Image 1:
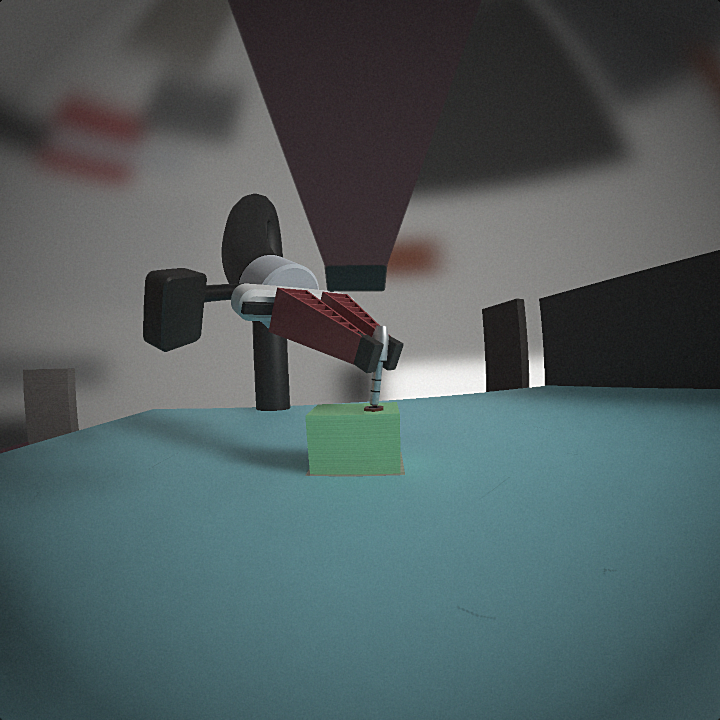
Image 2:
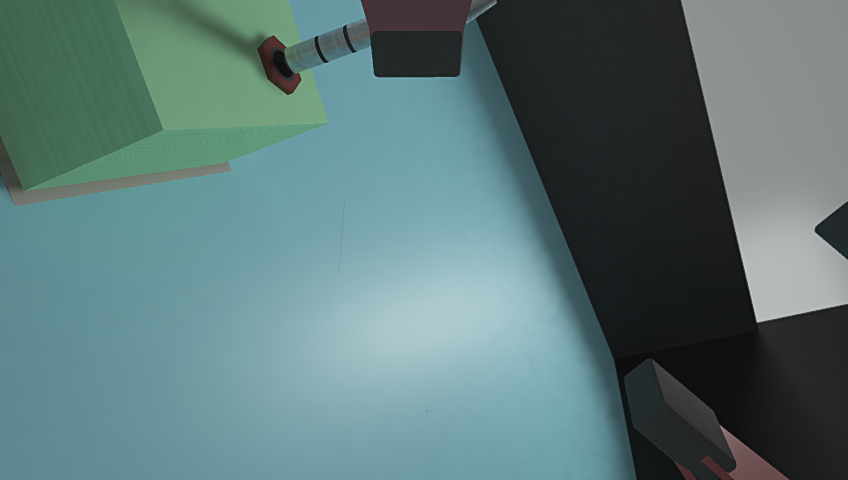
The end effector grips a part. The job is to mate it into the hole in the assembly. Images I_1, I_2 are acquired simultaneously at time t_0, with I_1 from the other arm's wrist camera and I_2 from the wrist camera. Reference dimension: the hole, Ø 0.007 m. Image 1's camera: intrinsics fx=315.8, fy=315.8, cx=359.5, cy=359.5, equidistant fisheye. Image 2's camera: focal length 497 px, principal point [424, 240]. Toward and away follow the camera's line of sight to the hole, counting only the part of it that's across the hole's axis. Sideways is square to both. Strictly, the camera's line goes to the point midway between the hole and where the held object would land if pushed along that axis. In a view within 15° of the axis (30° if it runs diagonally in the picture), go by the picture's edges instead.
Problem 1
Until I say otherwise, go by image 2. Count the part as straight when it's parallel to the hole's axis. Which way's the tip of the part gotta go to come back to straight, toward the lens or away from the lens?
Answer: Away

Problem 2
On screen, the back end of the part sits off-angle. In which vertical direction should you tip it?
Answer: Up
